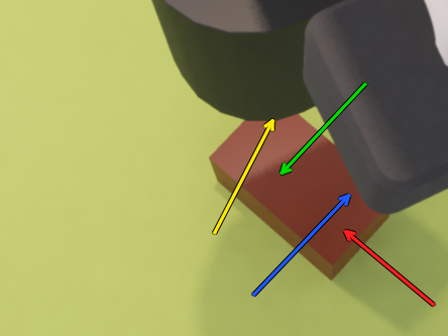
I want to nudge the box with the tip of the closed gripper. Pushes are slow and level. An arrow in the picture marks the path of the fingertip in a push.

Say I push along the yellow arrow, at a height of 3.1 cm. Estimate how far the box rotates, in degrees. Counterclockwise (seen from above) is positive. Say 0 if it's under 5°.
-51
